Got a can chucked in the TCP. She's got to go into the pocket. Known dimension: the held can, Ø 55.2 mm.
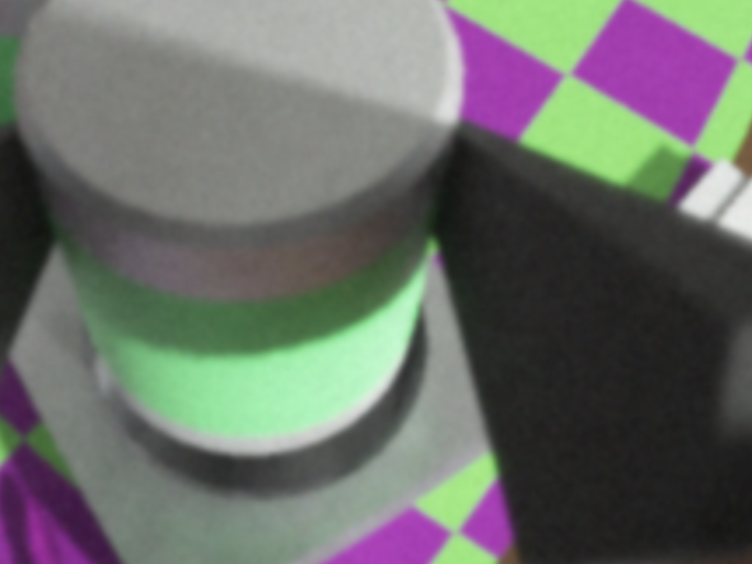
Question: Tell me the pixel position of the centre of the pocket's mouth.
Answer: [255, 332]
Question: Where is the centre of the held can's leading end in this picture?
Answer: [251, 309]
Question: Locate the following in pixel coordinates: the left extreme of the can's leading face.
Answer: [106, 302]
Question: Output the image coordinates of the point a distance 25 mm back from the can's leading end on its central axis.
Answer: [246, 233]
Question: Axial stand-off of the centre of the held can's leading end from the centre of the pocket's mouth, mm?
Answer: 10.1 mm
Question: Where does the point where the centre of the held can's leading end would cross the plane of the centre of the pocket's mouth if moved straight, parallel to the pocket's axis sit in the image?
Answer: [250, 332]
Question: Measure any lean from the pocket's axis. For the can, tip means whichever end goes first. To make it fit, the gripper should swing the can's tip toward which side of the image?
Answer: Left
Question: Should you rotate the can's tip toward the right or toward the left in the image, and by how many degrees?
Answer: Toward the left, 3.2°
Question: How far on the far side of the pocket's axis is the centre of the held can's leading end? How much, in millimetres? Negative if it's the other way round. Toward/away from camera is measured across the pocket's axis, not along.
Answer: 0.0
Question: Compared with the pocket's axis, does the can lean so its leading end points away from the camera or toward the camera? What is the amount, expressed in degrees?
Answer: Toward, 3.2 deg
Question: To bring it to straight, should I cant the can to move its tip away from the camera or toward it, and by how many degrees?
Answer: Tip away from the camera, 3.2°
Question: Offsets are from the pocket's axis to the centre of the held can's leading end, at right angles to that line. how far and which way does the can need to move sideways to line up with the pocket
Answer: 1.0 mm right
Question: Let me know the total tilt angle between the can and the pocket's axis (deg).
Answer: 4.5 deg
